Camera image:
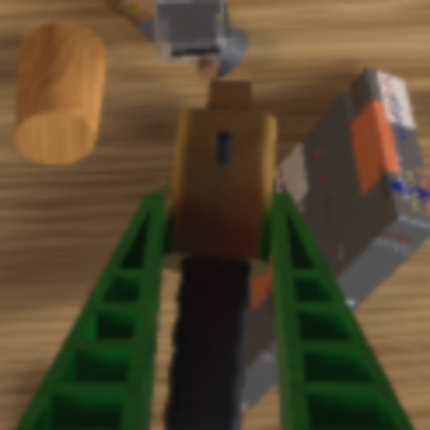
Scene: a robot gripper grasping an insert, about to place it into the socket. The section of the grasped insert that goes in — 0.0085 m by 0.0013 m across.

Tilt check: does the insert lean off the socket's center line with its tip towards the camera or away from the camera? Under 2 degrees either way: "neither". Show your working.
If it were straight, the insert would be seen about 59° from end-on
It's seen about 55° from end-on
Its tail end leans 59 - 55 = 4° towards the camera, so its tip points away from the camera
Answer: away
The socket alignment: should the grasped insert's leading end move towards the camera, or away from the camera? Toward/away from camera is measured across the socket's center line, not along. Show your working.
Tip at (230, 81), socket at (195, 52)
Gap along the axis ≈ 0.9 mm
Pushed straight in, it lands at (230, 77)
Its miss has a component of 30.1 px away from the camera
Scale that way ≈ 2.7 px/mm
Offset = 30.1 / 2.7 = 11.1 mm
Answer: towards
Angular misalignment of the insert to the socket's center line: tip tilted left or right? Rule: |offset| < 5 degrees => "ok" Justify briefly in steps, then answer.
Tip at (230, 81)
50 mm back along its center line: (210, 328)
If it were straight, that would be at (268, 334)
The difference has a component of 56.1 px left
At about 5.93 px/mm, that's 56.1 / 5.93 = 9.5 mm
Its tail end leans asin(9.5 / 50) = 11° that way, so its tip points right
Answer: right
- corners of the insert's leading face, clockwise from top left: (210, 78), (251, 81), (251, 84), (210, 82)
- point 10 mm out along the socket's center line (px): (200, 97)
